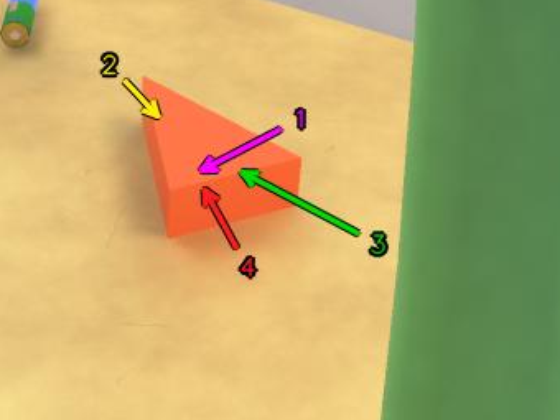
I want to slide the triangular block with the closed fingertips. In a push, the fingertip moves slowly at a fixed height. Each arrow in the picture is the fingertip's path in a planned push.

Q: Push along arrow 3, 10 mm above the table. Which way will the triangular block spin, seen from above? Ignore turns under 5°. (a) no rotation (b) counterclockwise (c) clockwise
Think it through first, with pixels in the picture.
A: The push goes from [357, 233] to [242, 172].
In the picture, it goes mostly left.
The center of mass is at [201, 161]. Projected to the push's height, it's at [201, 169].
The push's line passes above the center of mass.
Pushing left, above the center of mass, turns it counterclockwise.
Answer: b
